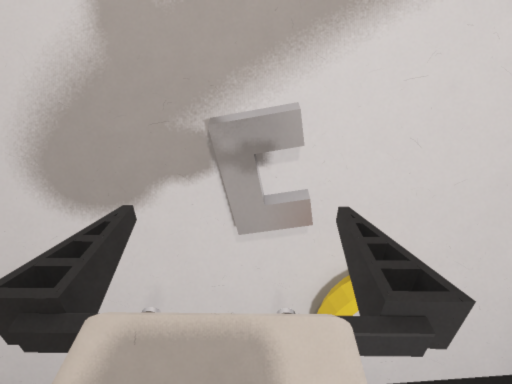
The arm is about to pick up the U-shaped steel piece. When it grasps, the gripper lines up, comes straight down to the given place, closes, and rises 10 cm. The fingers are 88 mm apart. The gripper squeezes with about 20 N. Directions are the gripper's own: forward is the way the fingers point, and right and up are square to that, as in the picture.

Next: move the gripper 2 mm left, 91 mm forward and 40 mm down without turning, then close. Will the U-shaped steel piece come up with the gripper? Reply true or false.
false

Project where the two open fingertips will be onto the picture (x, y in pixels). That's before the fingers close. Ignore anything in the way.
(185, 182) and (301, 182)

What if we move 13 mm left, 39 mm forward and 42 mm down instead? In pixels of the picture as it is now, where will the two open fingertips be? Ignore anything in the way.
(150, 228) and (293, 229)

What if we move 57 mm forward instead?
(167, 154) and (316, 155)

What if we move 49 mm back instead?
(78, 312) and (372, 314)
